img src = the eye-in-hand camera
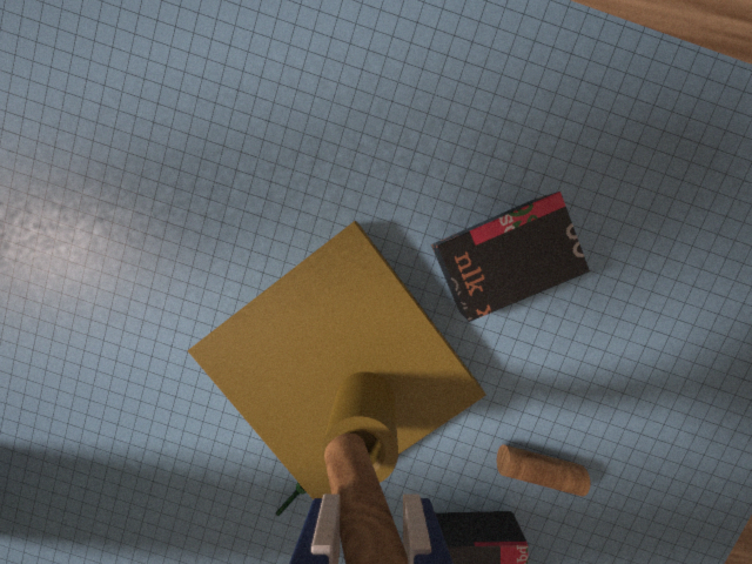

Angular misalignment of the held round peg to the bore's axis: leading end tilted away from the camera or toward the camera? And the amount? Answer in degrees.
Toward, 2°
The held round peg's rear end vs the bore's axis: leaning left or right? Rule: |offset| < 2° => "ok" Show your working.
Leading end at (345, 451)
30 mm back along its center line: (367, 529)
If it were straight, that would be at (332, 525)
The difference has a component of 35.2 px right
At about 3.68 px/mm, that's 35.2 / 3.68 = 9.6 mm
Its rear end leans asin(9.6 / 30) = 19° that way, so its leading end points left
Answer: Right
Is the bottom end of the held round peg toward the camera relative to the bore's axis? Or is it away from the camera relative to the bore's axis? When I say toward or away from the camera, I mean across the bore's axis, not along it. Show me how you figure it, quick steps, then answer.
Leading end at (345, 451), bore at (359, 452)
Gap along the axis ≈ 3.9 mm
Pushed straight in, it lands at (346, 444)
Its miss has a component of 5.5 px toward the camera
Scale that way ≈ 2.47 px/mm
Offset = 5.5 / 2.47 = 2.2 mm
Answer: Toward
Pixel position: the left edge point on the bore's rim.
(339, 449)
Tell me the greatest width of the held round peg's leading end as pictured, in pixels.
43 px
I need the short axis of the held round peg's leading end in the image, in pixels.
34 px
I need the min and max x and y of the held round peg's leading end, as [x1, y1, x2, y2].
[324, 433, 365, 469]
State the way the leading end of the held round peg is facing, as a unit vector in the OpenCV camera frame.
[-0.28, -0.20, 0.94]
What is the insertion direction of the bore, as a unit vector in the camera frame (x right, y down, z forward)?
[0.03, -0.13, 0.99]
